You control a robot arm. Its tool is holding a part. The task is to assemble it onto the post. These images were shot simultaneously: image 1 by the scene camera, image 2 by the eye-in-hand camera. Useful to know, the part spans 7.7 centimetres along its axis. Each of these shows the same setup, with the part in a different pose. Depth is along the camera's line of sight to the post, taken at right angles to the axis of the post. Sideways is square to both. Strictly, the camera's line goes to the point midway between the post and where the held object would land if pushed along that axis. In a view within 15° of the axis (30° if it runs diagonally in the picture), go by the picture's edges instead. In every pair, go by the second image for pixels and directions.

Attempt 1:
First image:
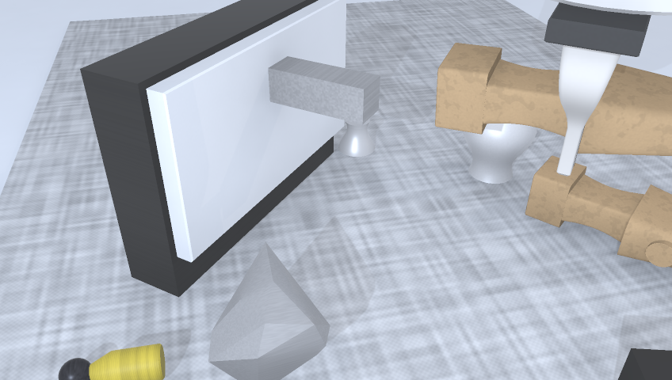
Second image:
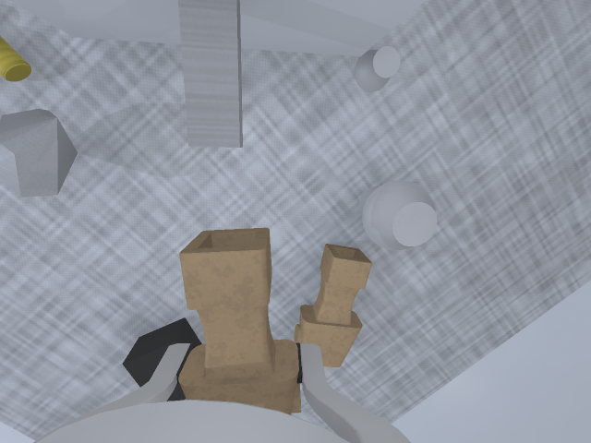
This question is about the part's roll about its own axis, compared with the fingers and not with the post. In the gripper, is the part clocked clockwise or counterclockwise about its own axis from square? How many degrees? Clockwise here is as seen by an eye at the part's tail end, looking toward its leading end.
0 degrees
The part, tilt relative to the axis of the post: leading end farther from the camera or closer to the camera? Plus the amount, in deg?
farther, 3 degrees
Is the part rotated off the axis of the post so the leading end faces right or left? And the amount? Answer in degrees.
left, 3 degrees
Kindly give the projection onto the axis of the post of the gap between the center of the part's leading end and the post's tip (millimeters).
27 mm

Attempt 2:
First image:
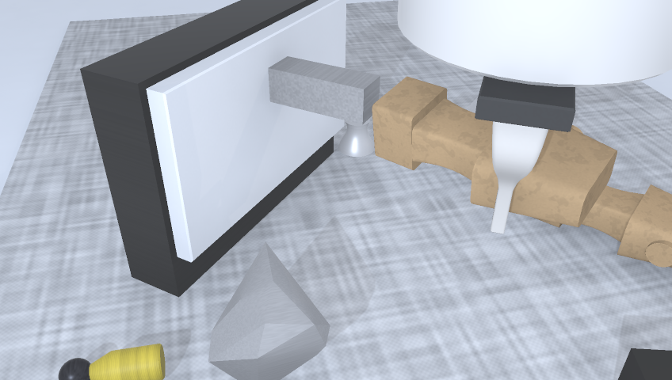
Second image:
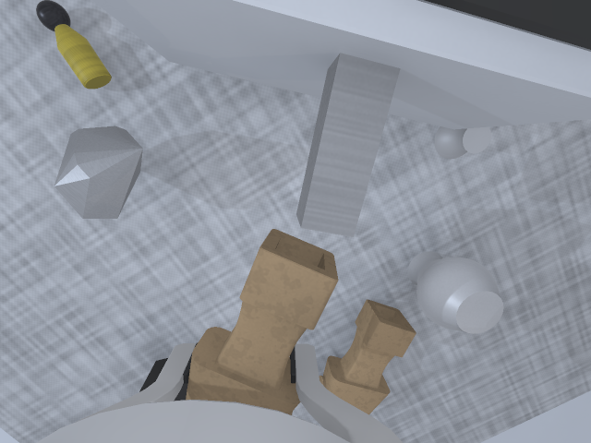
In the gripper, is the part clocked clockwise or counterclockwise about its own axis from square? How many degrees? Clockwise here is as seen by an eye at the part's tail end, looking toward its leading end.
counterclockwise, 7 degrees
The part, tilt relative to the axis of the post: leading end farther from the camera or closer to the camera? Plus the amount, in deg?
farther, 2 degrees
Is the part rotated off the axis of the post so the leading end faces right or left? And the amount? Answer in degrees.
right, 11 degrees
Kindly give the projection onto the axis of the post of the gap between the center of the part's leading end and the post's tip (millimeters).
10 mm

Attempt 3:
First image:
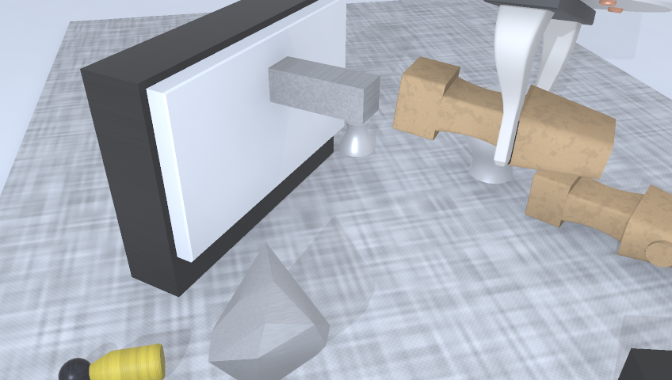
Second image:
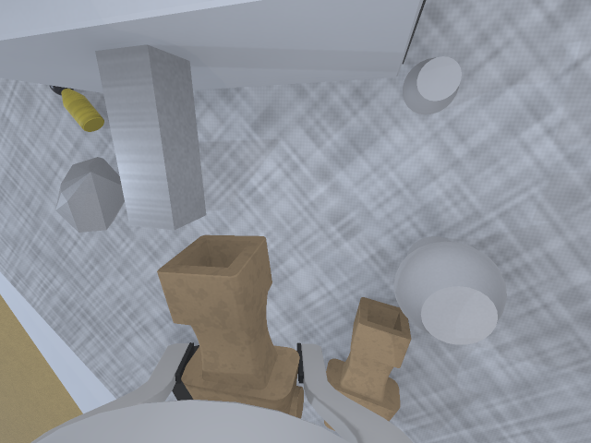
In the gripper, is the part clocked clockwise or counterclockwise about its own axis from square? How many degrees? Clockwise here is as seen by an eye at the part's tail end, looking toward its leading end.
counterclockwise, 16 degrees
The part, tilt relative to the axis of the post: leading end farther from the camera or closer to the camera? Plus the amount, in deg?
closer, 2 degrees
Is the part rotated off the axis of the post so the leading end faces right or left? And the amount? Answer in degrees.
left, 6 degrees
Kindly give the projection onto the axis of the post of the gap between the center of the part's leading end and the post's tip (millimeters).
9 mm
